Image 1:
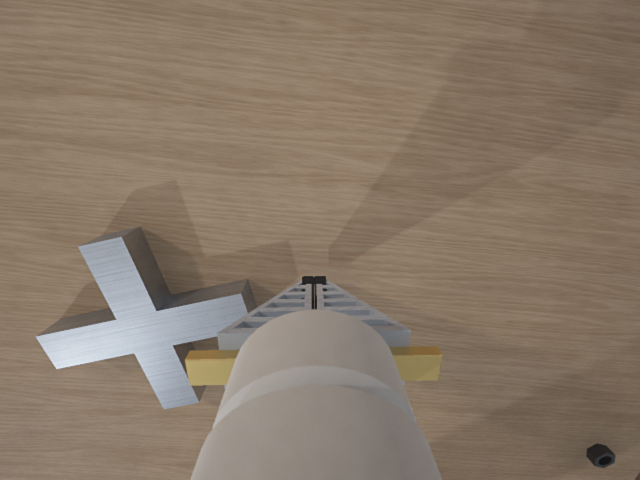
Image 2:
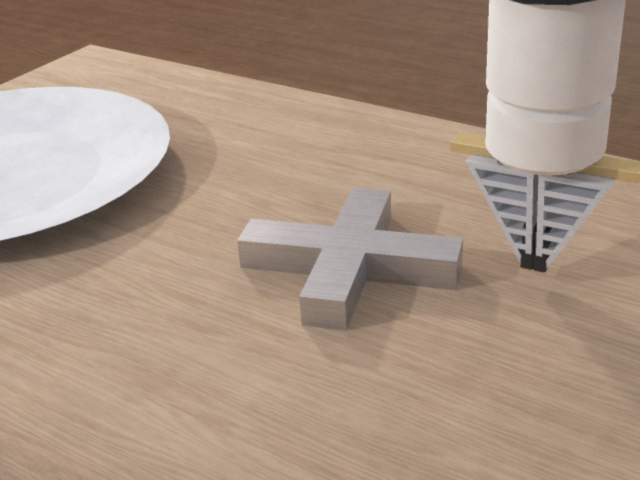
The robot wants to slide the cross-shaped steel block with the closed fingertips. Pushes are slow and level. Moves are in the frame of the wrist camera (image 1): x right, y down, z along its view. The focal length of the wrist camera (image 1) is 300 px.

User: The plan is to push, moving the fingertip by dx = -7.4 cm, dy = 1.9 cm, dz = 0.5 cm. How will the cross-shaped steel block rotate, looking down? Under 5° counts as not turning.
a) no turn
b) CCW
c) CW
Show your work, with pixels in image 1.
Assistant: The push goes from (314, 284) to (196, 314).
In image 1, it goes mostly left.
The center of mass is at (153, 323).
The push's line passes through the center of mass.
Pushing left, through the center of mass, slides it with almost no turn.
Answer: a

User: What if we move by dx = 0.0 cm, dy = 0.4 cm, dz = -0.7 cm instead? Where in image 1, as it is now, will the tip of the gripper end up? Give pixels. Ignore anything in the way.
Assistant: (313, 293)

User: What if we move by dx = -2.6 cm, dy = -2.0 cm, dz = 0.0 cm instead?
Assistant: (272, 251)
